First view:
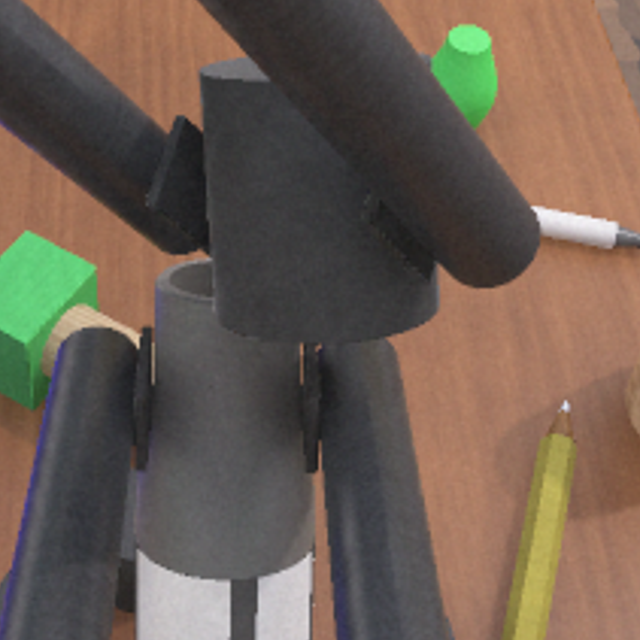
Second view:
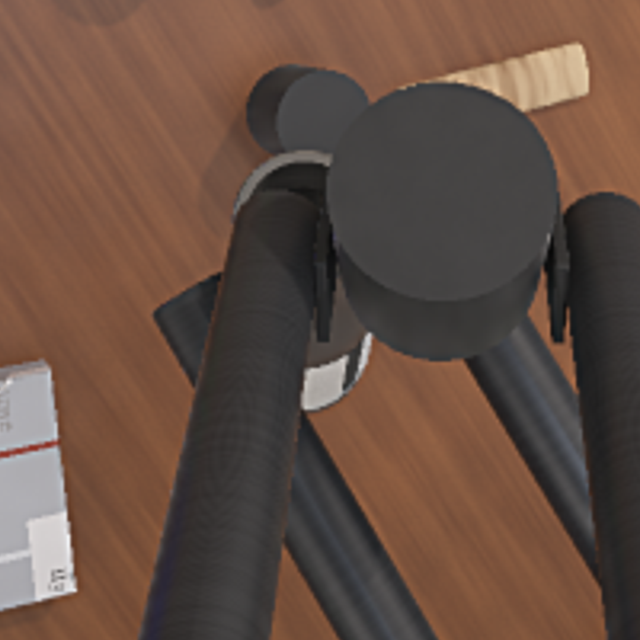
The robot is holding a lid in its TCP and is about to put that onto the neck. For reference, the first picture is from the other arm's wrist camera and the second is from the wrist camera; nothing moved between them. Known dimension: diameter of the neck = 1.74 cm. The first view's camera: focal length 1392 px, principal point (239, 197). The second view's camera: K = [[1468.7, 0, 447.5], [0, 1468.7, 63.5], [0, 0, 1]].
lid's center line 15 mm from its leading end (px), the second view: (441, 223)
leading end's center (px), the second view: (440, 262)
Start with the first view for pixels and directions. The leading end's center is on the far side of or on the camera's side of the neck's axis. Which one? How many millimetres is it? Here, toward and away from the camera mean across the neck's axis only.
13.6 mm to the camera's side
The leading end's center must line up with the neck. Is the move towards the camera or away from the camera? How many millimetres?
13.6 mm away
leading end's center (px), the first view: (326, 310)
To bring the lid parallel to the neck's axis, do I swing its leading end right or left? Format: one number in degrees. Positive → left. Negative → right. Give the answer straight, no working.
4
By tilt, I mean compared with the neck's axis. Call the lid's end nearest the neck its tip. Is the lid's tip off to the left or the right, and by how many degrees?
The right, 4°
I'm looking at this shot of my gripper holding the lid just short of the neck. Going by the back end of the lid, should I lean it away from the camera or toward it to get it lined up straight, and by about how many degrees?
Toward the camera, 2°
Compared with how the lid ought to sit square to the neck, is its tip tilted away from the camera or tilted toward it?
Toward it
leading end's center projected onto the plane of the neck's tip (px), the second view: (439, 265)
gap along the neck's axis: 1.2 mm
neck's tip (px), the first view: (229, 278)
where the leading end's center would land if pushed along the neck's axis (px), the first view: (326, 320)
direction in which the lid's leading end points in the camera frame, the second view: [-0.01, 0.41, 0.91]
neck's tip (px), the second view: (304, 215)
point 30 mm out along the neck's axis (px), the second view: (307, 122)
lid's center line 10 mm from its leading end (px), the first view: (322, 220)
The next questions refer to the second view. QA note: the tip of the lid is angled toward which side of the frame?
Right
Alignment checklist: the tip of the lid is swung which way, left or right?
right
